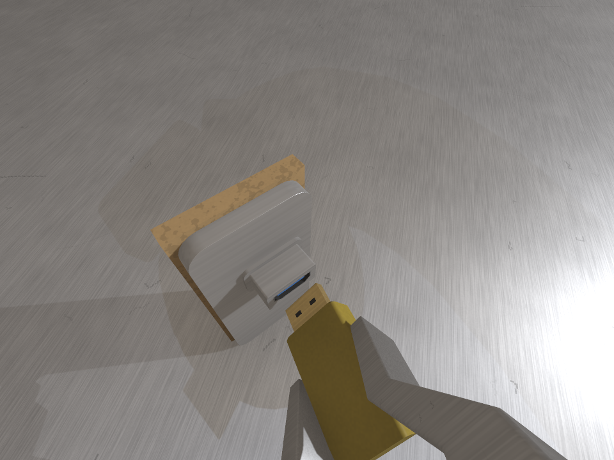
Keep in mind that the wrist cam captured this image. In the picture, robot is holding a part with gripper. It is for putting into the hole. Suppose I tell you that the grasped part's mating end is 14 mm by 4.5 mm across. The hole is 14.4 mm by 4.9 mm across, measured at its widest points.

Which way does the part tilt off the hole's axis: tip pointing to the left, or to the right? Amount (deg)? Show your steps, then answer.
Tip at [304, 297]
30 mm back along its center line: [350, 392]
If it were straight, that would be at [372, 379]
The difference has a component of 24.3 px to the left
At about 3.88 px/mm, that's 24.3 / 3.88 = 6.3 mm
Its back end leans asin(6.3 / 30) = 12° that way, so its tip points to the right
=> right, 12°
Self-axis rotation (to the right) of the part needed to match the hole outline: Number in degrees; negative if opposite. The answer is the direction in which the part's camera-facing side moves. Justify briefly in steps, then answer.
Across its tip, its midline runs from [289, 311] to [320, 283]
Matched to the hole, that would run from [283, 306] to [324, 289]
So it's rolled about 37° to the left
=> 37
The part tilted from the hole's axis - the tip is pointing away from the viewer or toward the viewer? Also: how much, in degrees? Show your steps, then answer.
If it were straight, the part would be seen about 73° from end-on
It's seen about 60° from end-on
Its back end leans 73 - 60 = 13° toward the viewer, so its tip points away from the viewer
=> away, 13°
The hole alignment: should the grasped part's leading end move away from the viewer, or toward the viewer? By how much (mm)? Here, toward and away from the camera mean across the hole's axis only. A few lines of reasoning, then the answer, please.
Tip at [304, 297], hole at [292, 287]
Gap along the axis ≈ 6.1 mm
Pushed straight in, it lands at [292, 283]
Its miss has a component of 2.5 px toward the viewer
Scale that way ≈ 1.04 px/mm
Offset = 2.5 / 1.04 = 2.4 mm
=> away, 2.4 mm
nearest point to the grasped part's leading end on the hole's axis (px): [304, 301]
